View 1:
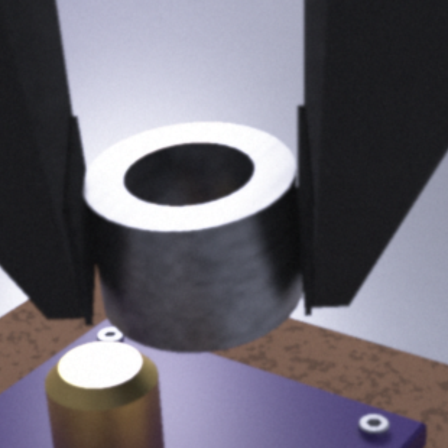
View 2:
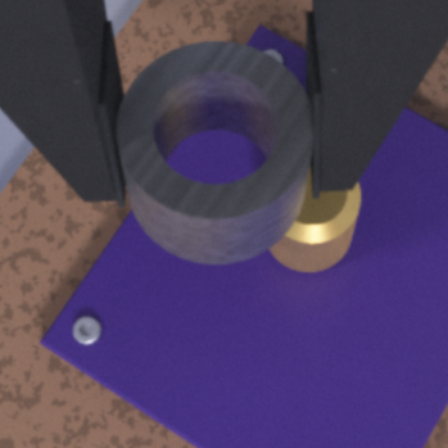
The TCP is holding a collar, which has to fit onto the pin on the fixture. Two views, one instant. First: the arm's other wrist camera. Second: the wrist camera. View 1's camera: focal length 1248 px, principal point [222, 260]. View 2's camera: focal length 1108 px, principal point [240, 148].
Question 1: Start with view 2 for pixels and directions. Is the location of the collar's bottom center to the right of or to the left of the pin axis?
left

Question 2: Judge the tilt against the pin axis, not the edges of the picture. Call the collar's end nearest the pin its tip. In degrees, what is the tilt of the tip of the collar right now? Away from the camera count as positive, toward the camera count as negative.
-5°

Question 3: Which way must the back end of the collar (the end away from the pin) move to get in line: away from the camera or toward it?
Toward it

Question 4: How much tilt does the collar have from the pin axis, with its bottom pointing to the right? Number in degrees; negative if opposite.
-2

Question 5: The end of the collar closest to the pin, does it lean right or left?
It leans left.

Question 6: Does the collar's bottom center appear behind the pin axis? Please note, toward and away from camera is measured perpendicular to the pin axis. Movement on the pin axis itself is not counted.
no

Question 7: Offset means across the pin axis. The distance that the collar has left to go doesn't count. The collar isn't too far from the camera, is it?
No, it isn't.

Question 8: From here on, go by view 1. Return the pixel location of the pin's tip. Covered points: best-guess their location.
[100, 363]

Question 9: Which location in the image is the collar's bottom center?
[203, 293]

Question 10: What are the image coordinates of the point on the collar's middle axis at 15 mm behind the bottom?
[190, 183]

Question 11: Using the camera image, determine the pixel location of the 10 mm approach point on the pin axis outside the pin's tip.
[92, 292]

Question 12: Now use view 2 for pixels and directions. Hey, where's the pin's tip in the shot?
[312, 191]

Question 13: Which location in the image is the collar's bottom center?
[216, 180]

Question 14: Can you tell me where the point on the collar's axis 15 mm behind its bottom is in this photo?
[215, 131]

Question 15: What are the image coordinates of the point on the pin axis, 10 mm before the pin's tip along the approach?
[314, 168]

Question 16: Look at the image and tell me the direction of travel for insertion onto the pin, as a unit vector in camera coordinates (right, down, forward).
[0.03, 0.33, 0.94]

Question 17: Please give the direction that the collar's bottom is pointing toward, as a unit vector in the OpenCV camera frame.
[-0.01, 0.42, 0.91]

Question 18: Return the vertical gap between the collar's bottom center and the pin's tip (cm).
0.9 cm

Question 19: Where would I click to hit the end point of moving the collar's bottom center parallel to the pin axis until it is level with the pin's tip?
[219, 199]

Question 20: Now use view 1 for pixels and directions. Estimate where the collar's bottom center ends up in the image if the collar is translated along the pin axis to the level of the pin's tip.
[207, 356]

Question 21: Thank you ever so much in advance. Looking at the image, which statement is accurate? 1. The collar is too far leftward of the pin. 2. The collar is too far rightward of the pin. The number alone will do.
2

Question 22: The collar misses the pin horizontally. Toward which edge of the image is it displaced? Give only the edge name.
right
